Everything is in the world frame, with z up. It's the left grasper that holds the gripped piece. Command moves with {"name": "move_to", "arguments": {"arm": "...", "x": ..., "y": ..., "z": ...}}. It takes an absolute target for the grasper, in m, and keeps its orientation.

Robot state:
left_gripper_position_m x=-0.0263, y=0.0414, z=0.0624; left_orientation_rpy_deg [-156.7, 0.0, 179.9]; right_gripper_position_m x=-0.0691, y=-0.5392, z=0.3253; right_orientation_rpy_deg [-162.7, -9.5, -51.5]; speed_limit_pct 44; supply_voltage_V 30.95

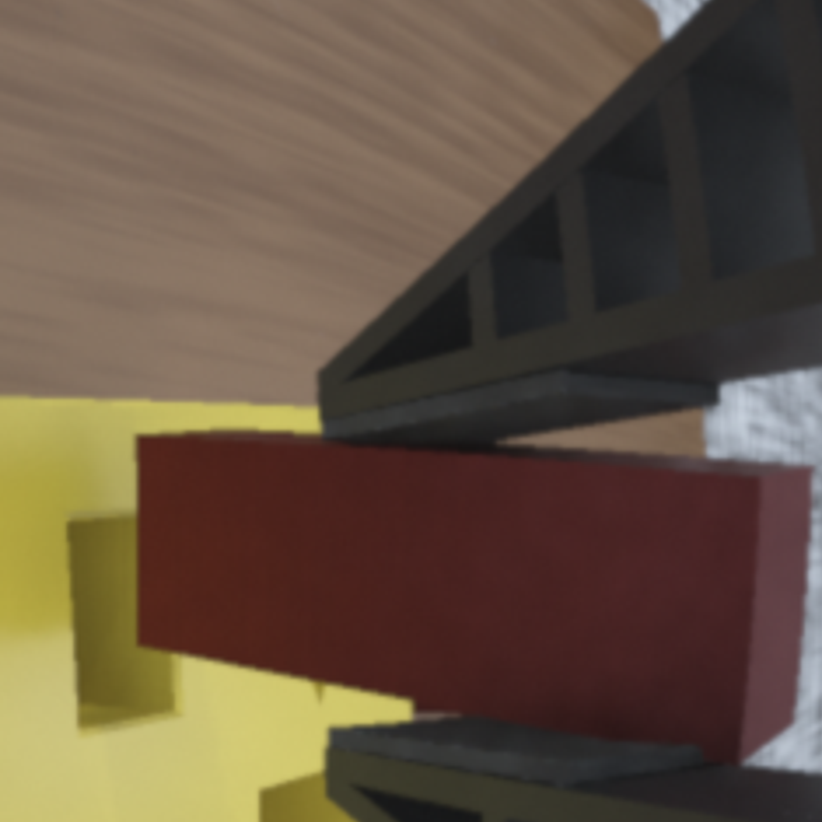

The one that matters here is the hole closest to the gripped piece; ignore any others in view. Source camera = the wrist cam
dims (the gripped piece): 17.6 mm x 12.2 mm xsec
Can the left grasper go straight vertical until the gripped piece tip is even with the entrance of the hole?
{"name": "move_to", "arguments": {"arm": "left", "x": -0.0263, "y": 0.0414, "z": 0.0550}}
